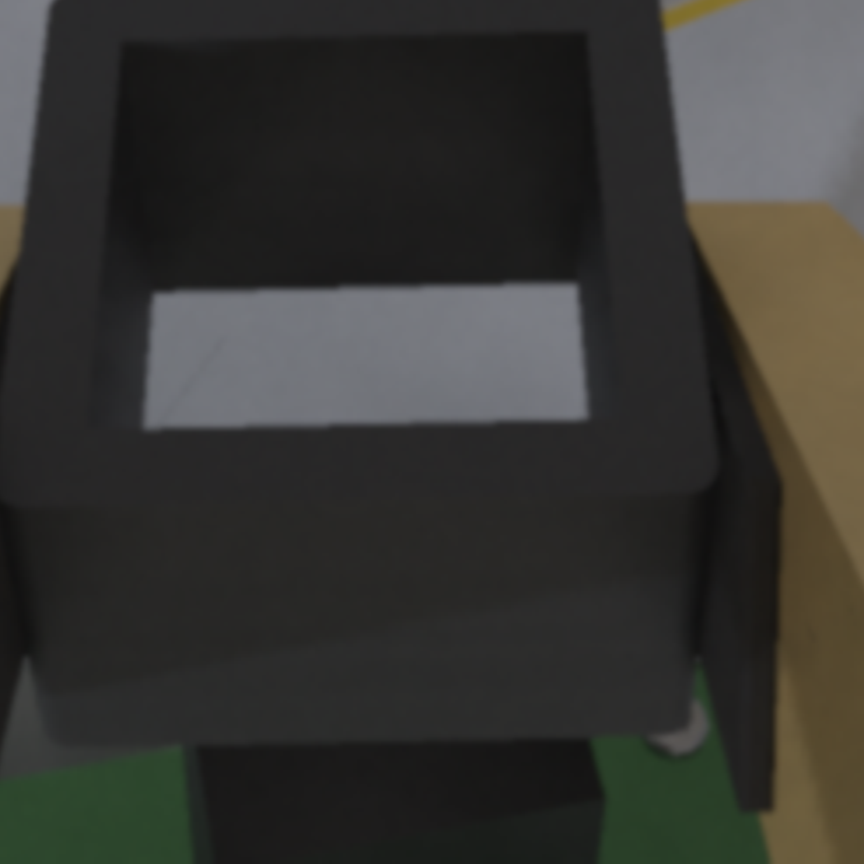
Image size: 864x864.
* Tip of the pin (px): (374, 656)
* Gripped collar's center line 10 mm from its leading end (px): (359, 326)
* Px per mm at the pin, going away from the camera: 19.6
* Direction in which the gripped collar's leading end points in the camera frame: [0.02, 0.75, 0.66]
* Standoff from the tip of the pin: 12.1 mm
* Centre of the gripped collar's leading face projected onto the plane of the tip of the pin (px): (365, 614)
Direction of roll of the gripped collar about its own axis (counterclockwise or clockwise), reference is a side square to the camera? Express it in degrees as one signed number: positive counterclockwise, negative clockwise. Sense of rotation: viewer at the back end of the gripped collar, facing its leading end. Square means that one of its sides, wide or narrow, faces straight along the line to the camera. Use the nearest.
-2
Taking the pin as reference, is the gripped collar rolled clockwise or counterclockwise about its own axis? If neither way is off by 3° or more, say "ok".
Clockwise
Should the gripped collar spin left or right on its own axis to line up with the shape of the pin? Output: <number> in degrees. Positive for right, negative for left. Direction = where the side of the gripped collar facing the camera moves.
+11
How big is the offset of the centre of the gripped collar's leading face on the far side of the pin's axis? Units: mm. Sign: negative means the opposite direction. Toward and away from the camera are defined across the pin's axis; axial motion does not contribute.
+2.2
